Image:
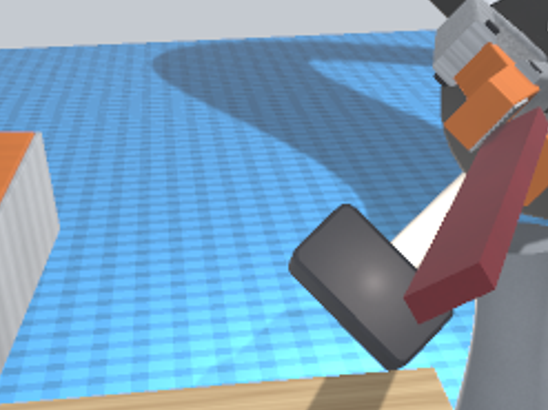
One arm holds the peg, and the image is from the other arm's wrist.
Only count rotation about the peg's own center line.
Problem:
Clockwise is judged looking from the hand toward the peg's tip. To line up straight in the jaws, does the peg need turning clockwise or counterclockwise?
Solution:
clockwise
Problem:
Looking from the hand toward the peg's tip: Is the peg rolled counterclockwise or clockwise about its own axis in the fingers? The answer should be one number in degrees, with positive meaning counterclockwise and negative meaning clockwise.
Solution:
18
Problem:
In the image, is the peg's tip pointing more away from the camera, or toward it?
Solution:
toward
